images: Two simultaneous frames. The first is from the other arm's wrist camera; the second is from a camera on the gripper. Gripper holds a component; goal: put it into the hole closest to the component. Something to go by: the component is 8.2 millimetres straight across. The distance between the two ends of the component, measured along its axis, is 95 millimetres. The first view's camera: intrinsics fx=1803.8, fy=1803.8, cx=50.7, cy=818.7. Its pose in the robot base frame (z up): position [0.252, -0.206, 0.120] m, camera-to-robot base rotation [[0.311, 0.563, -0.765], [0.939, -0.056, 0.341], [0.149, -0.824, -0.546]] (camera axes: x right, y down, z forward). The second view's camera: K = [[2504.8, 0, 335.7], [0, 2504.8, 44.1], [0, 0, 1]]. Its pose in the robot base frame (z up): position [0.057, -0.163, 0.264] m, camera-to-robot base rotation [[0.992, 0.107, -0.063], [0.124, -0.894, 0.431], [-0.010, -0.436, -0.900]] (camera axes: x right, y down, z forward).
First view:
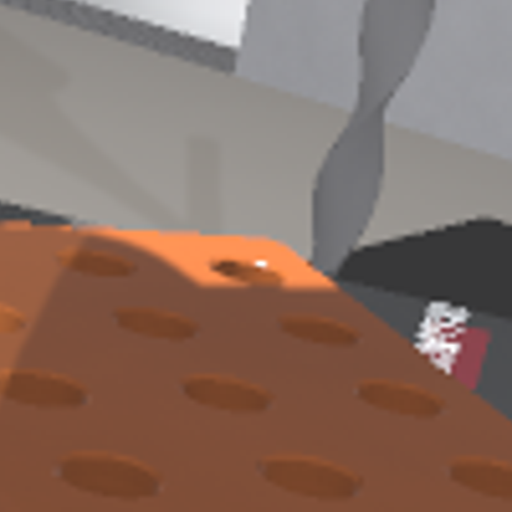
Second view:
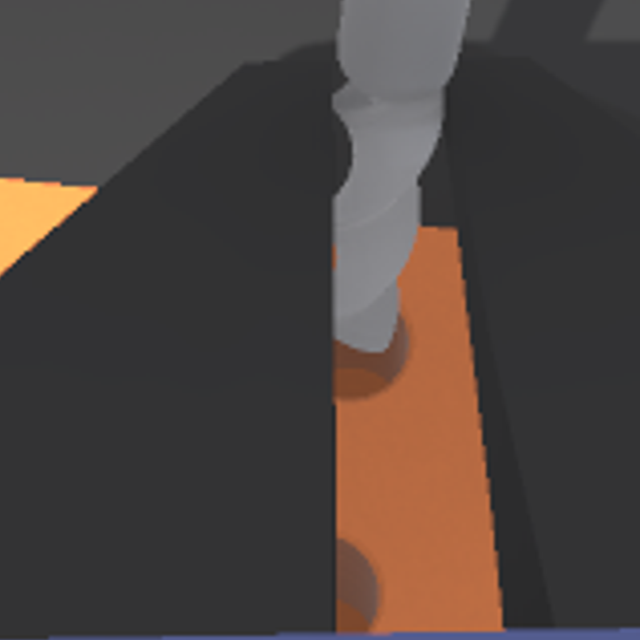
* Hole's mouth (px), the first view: (318, 329)
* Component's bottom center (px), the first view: (325, 264)
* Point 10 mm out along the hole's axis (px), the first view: (336, 252)
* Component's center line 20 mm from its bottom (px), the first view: (371, 104)
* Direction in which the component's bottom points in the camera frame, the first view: [-0.19, 0.79, 0.59]
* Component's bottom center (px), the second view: (348, 322)
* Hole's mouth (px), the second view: (349, 340)
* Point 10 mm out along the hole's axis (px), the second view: (349, 301)
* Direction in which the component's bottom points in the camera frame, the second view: [-0.06, 0.45, 0.89]
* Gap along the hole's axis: 8.4 mm
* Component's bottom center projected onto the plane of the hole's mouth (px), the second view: (348, 354)
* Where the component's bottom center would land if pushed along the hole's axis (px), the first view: (309, 329)
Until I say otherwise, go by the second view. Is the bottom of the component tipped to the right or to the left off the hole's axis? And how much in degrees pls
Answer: 4° left
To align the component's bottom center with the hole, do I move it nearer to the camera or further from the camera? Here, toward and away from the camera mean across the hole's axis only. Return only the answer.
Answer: Further
